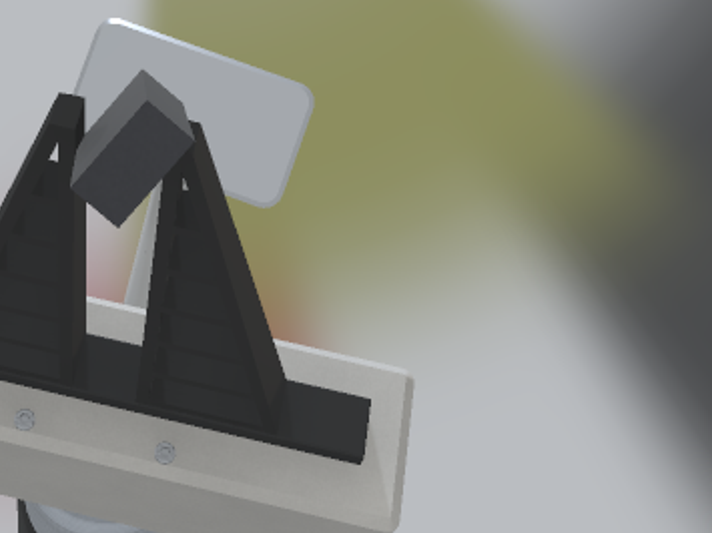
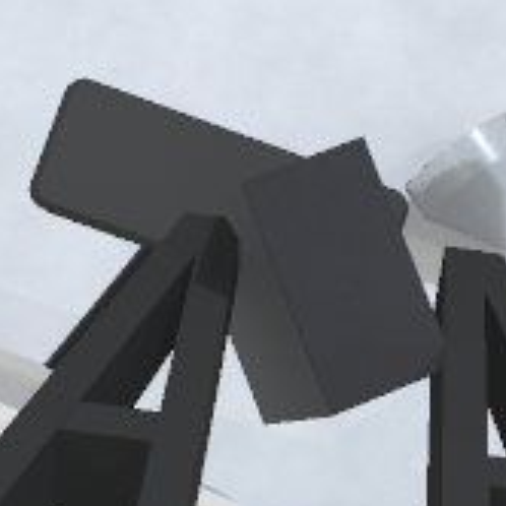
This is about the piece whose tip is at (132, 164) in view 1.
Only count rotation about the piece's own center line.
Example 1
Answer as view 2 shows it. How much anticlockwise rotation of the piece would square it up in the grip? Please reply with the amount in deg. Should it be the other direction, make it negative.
-29
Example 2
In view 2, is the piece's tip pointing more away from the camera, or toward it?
away
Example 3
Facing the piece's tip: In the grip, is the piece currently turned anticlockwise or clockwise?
clockwise
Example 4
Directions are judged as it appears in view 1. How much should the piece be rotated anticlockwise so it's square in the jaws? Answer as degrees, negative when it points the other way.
29
